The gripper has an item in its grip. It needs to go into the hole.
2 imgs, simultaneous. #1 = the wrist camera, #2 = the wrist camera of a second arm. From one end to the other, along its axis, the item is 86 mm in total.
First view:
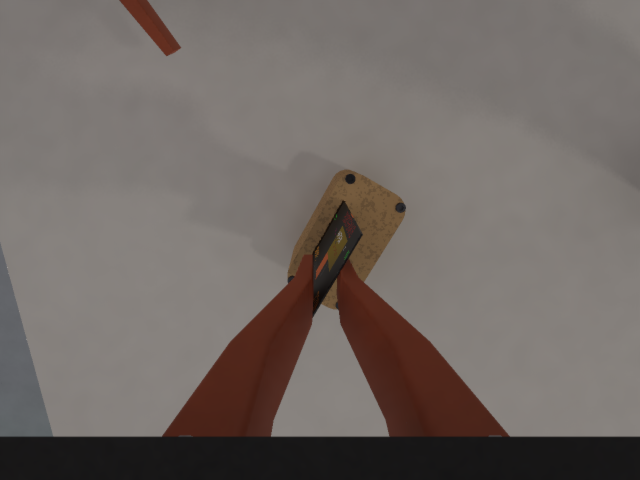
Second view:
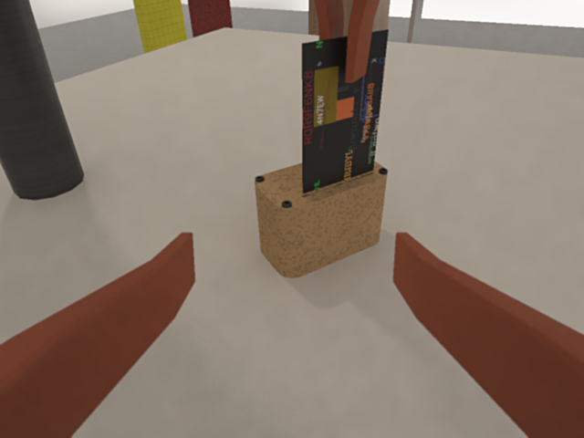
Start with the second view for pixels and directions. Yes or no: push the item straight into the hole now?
Yes. It's lined up and straight, so push it straight in.
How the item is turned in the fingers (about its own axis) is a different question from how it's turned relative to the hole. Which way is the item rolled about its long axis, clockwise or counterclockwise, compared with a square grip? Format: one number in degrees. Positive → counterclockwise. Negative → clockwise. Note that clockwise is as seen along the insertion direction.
-29
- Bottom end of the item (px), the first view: (322, 240)
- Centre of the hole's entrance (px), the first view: (322, 239)
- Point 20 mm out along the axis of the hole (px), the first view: (322, 248)
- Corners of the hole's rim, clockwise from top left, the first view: (342, 201), (345, 202), (302, 275), (300, 274)
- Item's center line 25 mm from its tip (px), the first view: (323, 251)
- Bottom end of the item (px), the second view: (339, 181)
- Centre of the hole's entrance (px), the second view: (339, 183)
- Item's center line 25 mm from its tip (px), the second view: (341, 145)
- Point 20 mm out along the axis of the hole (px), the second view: (340, 155)
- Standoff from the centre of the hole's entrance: 1.2 mm
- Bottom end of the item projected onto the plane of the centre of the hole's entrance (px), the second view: (339, 183)
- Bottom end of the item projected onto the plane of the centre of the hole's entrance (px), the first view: (322, 239)
